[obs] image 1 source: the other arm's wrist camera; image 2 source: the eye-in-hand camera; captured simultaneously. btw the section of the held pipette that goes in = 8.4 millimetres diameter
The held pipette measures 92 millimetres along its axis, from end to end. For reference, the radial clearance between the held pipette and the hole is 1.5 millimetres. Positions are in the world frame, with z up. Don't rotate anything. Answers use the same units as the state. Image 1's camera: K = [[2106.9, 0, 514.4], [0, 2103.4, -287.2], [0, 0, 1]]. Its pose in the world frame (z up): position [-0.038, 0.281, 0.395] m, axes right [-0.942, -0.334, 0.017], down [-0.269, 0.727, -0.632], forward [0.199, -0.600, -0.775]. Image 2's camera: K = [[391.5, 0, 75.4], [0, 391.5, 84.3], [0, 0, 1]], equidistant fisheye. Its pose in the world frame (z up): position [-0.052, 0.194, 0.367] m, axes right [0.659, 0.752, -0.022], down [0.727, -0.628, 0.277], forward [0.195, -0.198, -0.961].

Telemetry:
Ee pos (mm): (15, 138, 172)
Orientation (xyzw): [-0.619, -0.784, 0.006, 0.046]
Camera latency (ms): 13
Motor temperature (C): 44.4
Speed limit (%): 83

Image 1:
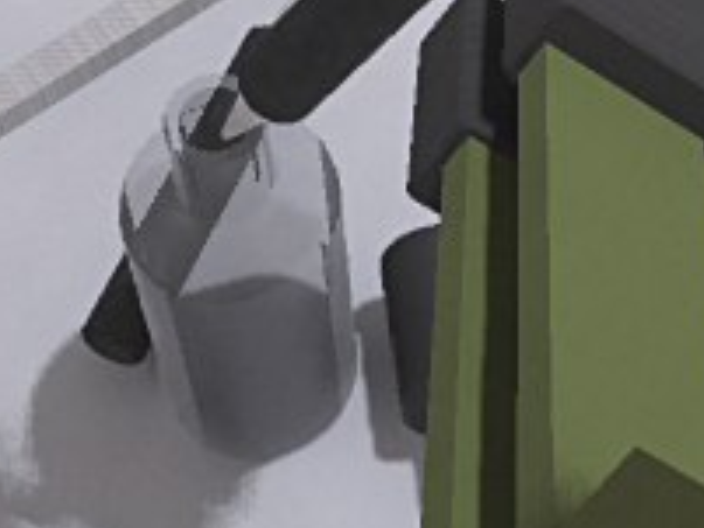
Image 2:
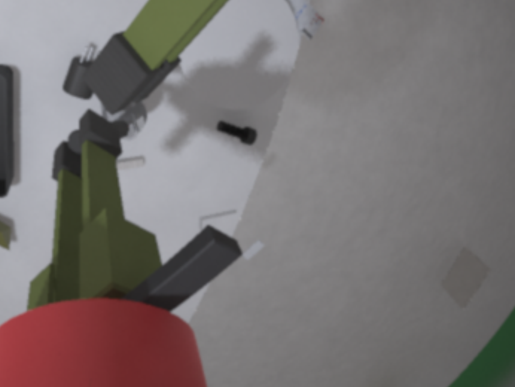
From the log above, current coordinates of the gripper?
(15, 138, 172)
